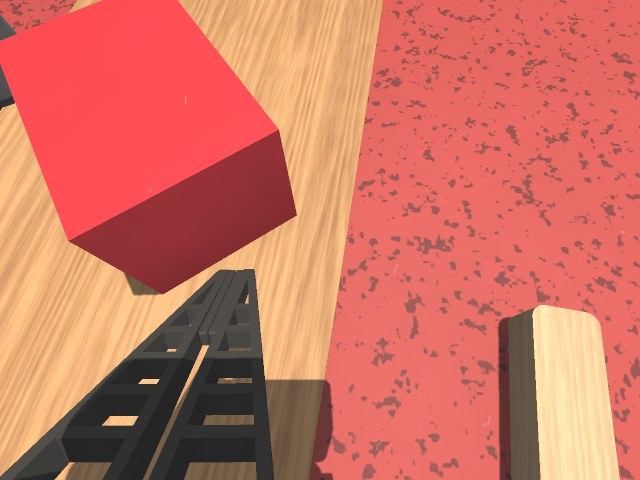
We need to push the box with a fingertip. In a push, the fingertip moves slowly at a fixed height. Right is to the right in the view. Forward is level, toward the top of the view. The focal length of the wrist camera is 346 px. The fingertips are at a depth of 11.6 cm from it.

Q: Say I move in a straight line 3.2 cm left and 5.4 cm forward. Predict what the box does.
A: It slides along with almost no turn.

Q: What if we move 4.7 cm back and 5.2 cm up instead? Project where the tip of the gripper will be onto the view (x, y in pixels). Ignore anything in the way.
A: (112, 476)

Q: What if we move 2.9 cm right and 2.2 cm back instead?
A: (324, 343)

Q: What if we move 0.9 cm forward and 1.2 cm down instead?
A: (247, 261)

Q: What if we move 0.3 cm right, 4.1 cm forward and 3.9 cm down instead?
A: (272, 218)

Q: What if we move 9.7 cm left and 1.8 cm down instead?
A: (2, 291)

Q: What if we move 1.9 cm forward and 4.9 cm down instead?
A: (267, 268)
